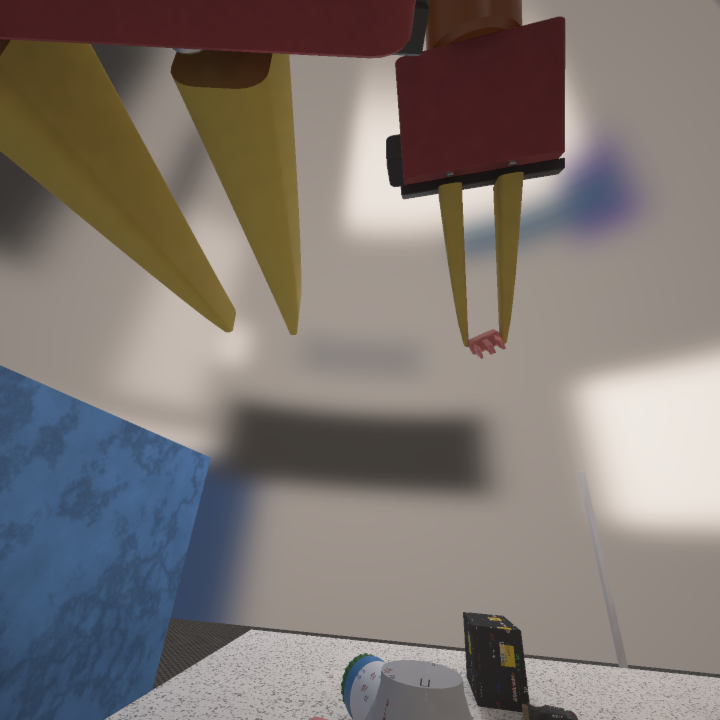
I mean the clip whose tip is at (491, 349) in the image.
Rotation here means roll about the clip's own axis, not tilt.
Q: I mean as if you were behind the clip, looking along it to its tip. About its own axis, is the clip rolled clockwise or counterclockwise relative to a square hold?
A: Clockwise
